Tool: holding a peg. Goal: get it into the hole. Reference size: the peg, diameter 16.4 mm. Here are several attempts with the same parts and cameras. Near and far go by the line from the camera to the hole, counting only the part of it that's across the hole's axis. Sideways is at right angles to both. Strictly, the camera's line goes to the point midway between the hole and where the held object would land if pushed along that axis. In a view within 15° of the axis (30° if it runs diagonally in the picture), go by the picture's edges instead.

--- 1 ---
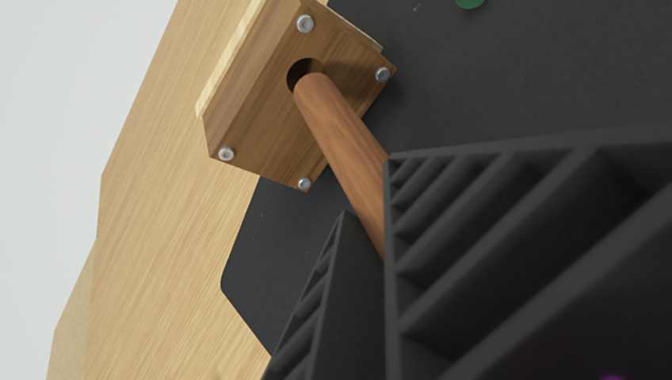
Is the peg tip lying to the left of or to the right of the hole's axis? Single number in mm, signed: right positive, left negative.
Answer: -1.7

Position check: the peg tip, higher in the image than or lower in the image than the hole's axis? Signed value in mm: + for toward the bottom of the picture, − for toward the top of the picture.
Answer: -1.4

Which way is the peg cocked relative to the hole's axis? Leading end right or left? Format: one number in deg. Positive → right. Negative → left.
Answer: 0

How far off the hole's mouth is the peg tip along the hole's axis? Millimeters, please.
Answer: 14.7 mm

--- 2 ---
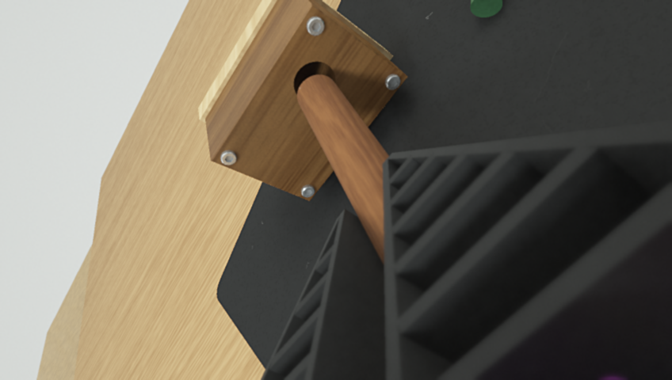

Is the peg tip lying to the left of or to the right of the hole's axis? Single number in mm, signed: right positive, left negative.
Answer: -1.5

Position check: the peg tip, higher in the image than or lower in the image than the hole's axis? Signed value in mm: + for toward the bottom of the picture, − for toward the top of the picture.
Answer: 0.8

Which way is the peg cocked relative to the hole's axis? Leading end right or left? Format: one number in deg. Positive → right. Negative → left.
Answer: 0

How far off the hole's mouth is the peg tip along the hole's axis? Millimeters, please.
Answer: 7.5 mm

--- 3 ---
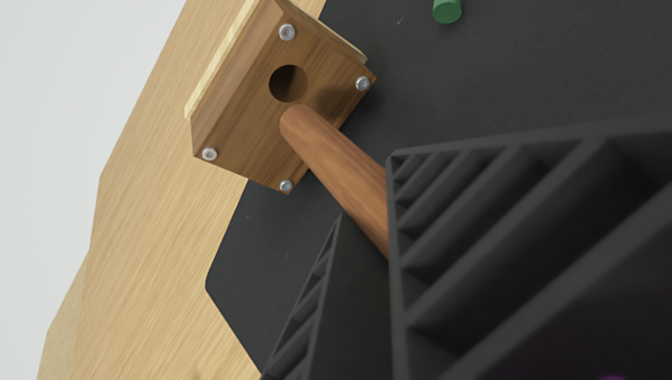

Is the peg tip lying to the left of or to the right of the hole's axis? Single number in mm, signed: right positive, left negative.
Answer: -4.1

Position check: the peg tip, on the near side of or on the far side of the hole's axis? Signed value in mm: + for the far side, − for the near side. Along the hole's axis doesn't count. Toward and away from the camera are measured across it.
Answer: 5.0

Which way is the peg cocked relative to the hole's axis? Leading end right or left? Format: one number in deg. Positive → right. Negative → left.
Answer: -9

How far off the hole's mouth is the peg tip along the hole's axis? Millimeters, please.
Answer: 24.2 mm

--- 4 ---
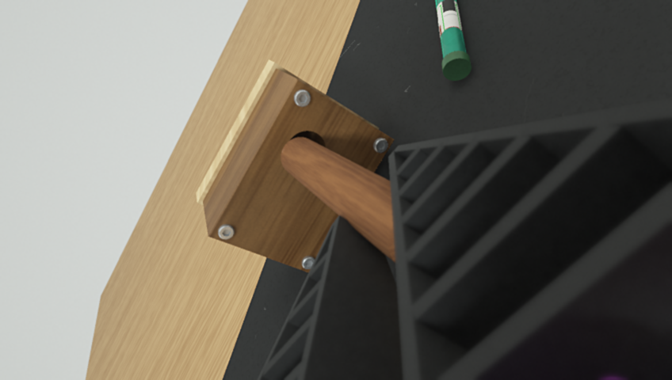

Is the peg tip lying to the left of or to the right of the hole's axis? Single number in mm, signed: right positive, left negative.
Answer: -4.0

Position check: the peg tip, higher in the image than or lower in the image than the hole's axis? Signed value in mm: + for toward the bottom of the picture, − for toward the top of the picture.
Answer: 1.0

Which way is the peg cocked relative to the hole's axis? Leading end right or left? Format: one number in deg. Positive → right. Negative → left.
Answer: -3

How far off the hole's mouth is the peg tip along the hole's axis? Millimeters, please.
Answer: 2.0 mm

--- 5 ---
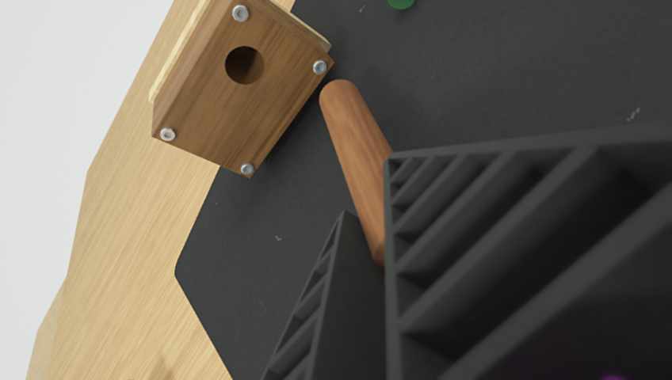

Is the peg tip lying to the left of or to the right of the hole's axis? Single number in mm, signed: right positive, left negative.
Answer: 28.8

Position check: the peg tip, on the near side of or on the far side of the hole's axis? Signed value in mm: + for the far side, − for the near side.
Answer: 15.1

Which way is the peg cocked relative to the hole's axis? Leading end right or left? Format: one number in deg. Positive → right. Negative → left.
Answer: 6

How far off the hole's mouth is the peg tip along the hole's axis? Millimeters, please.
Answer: 37.3 mm

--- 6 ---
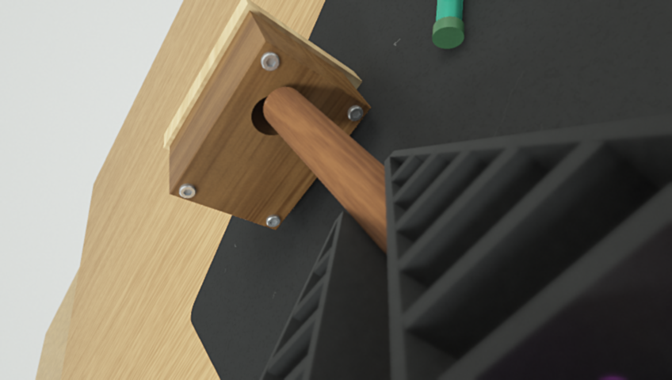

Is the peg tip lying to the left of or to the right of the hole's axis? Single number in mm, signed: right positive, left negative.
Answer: 4.6

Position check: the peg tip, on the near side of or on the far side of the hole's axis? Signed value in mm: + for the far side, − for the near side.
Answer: -4.5

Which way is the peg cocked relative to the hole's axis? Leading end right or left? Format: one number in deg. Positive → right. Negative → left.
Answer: -11

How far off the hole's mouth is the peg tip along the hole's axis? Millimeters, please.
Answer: 2.8 mm

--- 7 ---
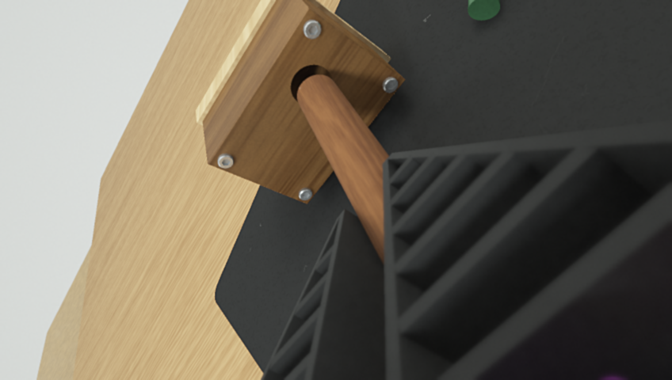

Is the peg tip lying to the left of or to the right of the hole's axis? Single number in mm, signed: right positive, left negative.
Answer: 0.0

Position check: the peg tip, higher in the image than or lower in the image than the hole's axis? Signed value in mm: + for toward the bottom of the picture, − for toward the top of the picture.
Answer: 0.0

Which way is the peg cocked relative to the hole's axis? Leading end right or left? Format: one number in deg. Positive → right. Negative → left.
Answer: 0

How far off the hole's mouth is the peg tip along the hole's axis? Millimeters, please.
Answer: 6.6 mm

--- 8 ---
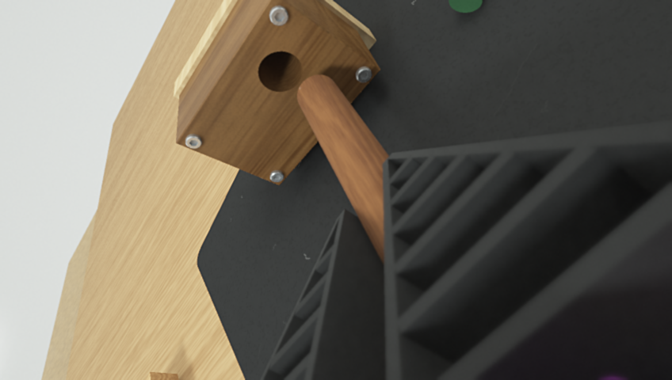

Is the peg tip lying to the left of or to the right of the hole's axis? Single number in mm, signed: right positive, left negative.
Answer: 11.1

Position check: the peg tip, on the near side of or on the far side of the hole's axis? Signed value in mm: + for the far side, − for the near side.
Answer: 7.5

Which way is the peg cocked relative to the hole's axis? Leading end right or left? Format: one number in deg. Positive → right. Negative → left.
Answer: -6

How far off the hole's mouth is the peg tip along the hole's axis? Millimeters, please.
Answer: 9.9 mm
